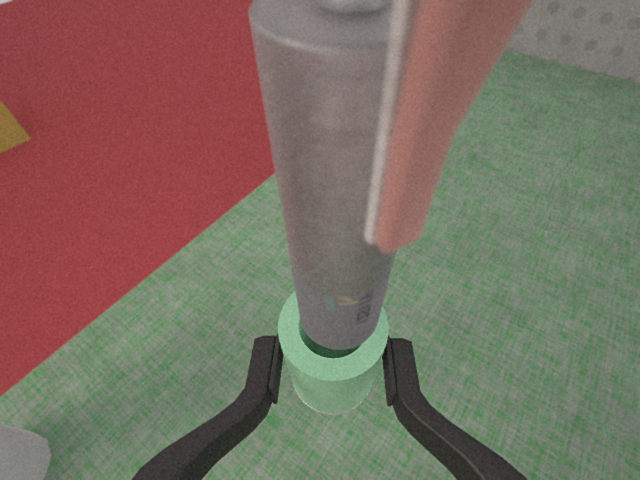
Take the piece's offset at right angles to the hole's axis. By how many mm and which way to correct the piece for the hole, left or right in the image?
1.6 mm left
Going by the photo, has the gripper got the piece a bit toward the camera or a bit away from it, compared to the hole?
A bit toward the camera, 4.3 mm.
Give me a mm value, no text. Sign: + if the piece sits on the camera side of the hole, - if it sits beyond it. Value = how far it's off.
4.3
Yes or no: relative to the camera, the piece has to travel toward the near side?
No
